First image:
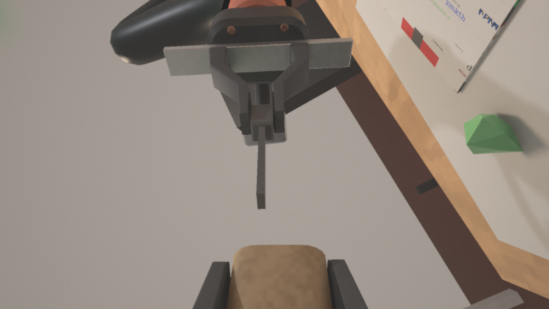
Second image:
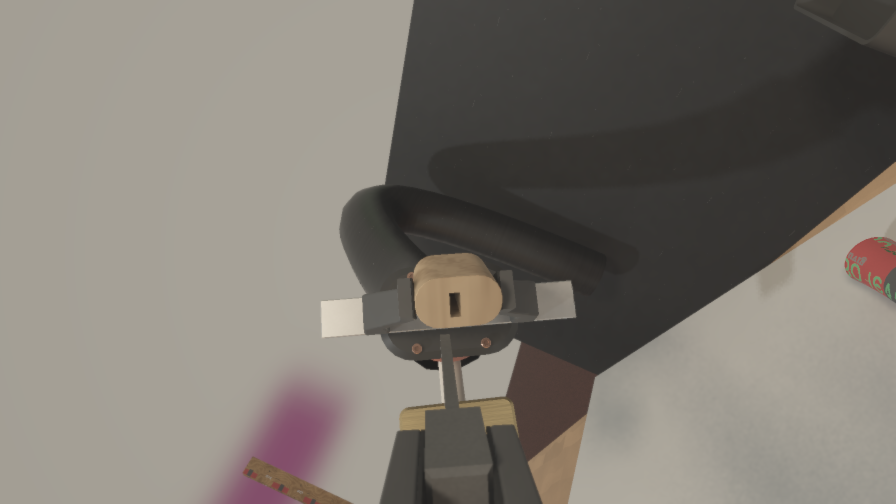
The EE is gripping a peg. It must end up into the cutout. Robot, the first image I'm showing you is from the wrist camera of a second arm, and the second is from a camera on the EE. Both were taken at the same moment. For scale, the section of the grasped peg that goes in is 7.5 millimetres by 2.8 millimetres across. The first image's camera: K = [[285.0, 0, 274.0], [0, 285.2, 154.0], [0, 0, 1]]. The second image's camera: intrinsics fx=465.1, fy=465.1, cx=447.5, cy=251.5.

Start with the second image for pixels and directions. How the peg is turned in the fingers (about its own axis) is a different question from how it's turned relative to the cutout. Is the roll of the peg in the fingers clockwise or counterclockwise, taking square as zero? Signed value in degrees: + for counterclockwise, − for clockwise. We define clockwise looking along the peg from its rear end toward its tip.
0
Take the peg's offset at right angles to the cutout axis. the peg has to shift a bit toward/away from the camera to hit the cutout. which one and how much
toward, 5 mm
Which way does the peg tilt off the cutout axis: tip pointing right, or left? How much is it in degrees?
right, 2°
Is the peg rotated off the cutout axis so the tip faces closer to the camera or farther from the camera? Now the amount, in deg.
farther, 3°
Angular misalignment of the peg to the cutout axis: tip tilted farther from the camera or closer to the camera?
farther
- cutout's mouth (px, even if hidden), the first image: (275, 258)
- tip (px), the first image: (261, 201)
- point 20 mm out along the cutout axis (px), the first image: (275, 207)
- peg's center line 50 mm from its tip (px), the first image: (262, 125)
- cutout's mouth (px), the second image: (455, 304)
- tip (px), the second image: (445, 346)
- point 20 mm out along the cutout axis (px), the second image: (462, 328)
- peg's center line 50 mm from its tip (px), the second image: (455, 450)
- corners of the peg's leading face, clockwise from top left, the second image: (439, 334), (449, 334), (451, 358), (441, 359)
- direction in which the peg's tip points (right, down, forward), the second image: [-0.04, -0.17, 0.98]
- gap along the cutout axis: 18 mm
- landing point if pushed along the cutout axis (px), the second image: (441, 324)
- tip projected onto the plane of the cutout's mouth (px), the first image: (257, 247)
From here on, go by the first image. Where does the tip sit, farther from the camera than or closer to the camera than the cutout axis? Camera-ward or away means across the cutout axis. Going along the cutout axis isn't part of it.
closer
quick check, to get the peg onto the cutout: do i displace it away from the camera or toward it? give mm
away from the camera, 6 mm
